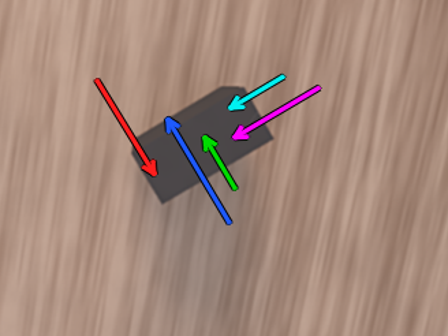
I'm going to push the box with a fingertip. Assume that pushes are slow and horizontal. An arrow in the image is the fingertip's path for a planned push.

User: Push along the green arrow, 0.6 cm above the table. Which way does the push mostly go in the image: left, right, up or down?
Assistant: up

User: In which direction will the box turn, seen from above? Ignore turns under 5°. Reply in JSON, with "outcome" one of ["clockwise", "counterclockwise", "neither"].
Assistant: {"outcome": "counterclockwise"}
